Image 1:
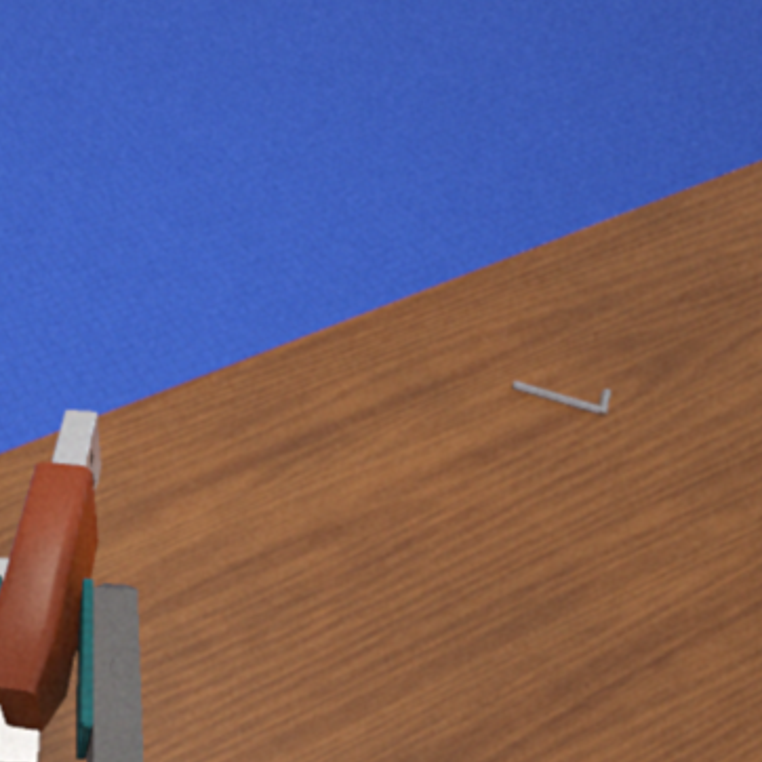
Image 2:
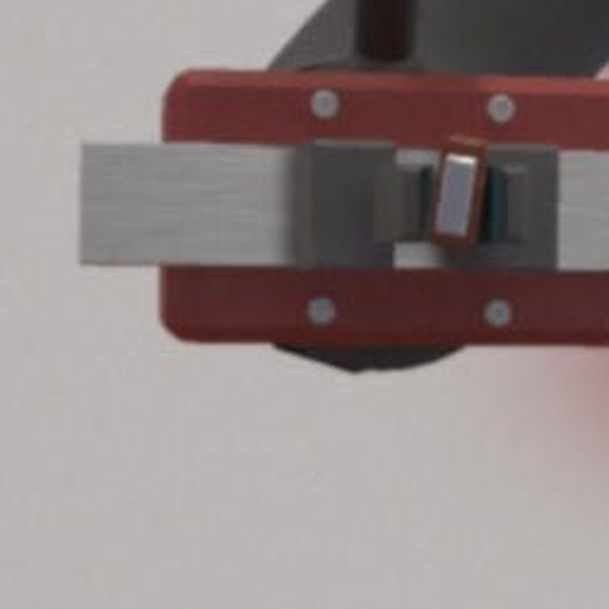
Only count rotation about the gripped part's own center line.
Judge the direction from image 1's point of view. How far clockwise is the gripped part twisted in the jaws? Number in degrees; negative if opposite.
-7

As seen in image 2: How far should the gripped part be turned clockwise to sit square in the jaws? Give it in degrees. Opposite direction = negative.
-7

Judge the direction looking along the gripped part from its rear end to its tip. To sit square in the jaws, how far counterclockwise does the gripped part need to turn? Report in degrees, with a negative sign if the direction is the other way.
-7
